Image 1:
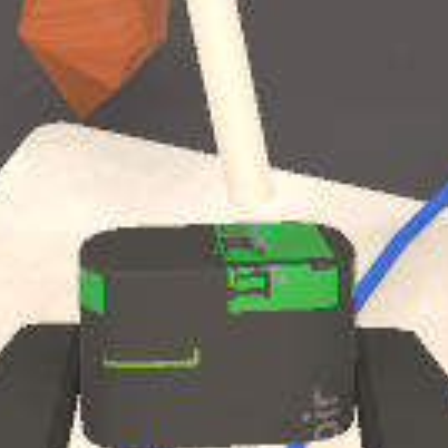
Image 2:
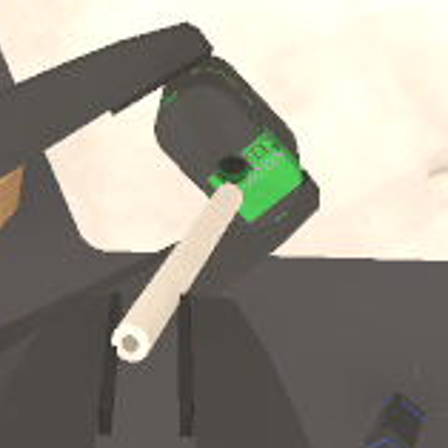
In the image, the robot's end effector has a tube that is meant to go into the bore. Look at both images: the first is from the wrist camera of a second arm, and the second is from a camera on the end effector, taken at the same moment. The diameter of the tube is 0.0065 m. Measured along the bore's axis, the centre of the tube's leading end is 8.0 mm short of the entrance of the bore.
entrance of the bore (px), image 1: (237, 246)
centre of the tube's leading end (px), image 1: (251, 197)
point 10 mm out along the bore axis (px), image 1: (237, 178)
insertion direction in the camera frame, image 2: [0.06, -0.27, 0.96]
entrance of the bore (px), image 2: (232, 171)
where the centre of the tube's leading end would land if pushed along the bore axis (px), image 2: (229, 182)
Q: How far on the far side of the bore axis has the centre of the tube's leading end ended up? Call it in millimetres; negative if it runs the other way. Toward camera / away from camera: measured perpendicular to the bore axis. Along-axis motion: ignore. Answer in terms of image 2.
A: 2.9
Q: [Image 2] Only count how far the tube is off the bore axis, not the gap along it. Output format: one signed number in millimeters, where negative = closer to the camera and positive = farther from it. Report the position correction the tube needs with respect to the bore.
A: -2.9
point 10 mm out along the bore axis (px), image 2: (232, 188)
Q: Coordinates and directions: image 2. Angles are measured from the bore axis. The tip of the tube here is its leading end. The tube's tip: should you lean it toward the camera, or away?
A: toward
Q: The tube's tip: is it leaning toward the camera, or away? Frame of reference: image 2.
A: away
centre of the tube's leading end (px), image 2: (229, 196)
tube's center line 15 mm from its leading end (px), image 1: (231, 97)
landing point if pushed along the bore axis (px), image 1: (251, 251)
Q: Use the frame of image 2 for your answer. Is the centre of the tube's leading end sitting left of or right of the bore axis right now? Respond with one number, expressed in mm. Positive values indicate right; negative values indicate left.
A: -0.7
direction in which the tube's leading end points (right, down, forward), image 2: [0.27, -0.18, 0.95]
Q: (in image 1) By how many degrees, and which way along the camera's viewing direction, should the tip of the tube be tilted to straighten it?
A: 7° toward the camera
